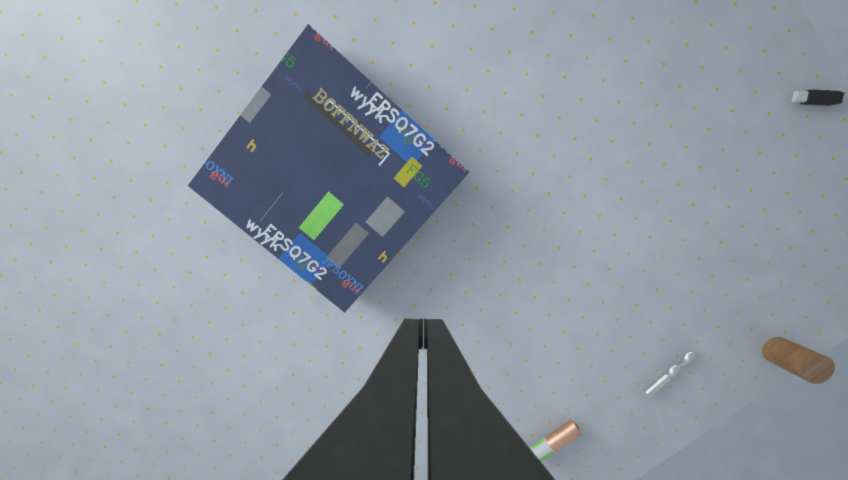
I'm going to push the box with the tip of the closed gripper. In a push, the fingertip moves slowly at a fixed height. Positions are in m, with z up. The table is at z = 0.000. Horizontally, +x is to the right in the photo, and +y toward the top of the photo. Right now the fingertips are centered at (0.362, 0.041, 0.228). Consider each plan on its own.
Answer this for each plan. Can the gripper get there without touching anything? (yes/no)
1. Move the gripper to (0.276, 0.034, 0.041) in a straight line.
no
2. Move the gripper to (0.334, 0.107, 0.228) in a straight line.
yes
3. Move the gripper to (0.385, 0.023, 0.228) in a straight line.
yes
